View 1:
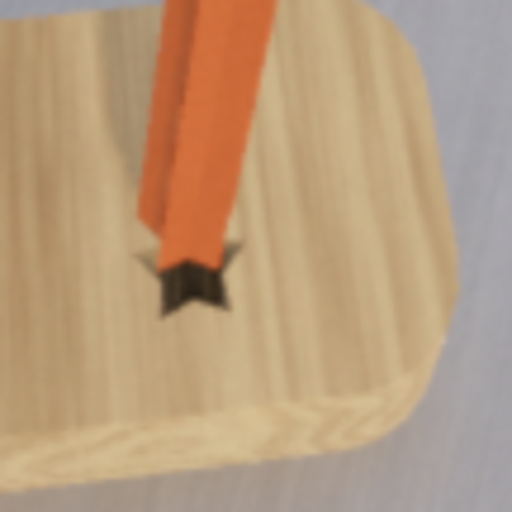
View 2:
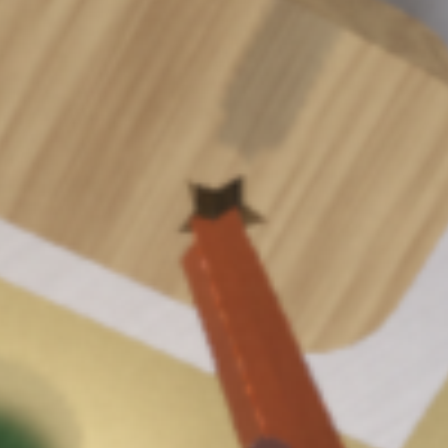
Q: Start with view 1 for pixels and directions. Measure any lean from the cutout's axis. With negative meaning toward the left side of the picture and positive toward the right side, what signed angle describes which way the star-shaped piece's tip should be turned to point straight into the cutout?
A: +7°
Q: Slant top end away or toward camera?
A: toward
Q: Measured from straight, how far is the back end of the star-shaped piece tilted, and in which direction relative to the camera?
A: 9°, away from the camera
